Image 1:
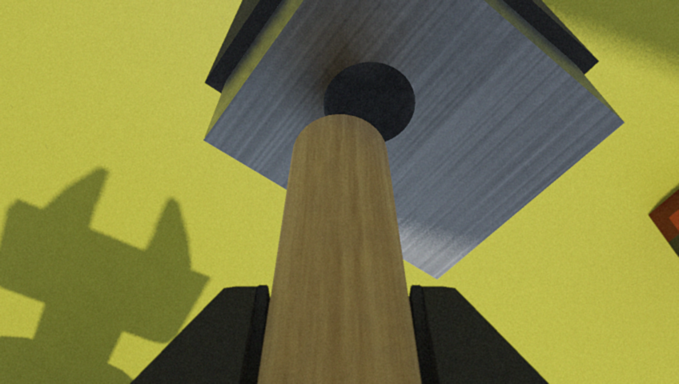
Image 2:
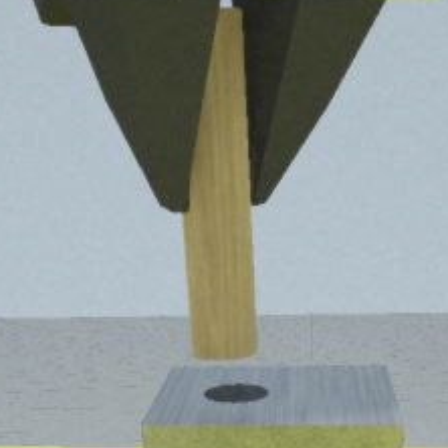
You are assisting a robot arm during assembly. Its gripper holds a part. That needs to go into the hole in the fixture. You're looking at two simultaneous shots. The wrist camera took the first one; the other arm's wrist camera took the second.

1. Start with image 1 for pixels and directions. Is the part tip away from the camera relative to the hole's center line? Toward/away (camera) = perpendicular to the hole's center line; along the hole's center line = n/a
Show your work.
Image 1: tip at (339, 158), hole at (369, 105)
Image 2: tip at (225, 353), hole at (236, 393)
Let g be the gap along the axis, d the offset away from image 1's camera, and s the offset to the right in image 1
s ≈ -5.2 mm
In image 1 it looks 7.8 mm out along the axis: 0.46 g + 0.89 d + 0.05 s = 7.8
In image 2 it looks 9.2 mm out along the axis: 0.96 g - 0.24 d + 0.17 s = 9.2
Solving: g = 11.3 mm, d = 3.2 mm
Answer: Yes

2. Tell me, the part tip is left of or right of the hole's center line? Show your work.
Tip at (339, 158), hole at (369, 105)
Gap along the axis ≈ 11.4 mm
Pushed straight in, it lands at (339, 123)
Its miss has a component of 30.1 px left
Scale that way ≈ 5.78 px/mm
Offset = 30.1 / 5.78 = 5.2 mm
Answer: Left

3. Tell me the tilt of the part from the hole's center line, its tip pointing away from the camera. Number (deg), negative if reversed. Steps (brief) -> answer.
Tip at (339, 158)
30 mm back along its center line: (339, 286)
If it were straight, that would be at (339, 296)
The difference has a component of 10.2 px toward the camera
At about 6.19 px/mm, that's 10.2 / 6.19 = 1.6 mm
Its rear end leans asin(1.6 / 30) = 3° that way, so its tip points away from the camera
Answer: +3
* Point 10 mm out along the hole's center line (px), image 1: (371, 134)
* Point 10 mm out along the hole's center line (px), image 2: (235, 352)
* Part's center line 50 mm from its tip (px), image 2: (211, 120)
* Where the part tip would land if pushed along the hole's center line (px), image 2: (226, 400)

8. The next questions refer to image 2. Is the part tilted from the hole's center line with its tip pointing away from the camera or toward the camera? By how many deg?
Toward, 3°

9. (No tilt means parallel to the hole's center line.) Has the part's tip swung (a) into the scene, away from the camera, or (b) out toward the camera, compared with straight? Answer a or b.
b
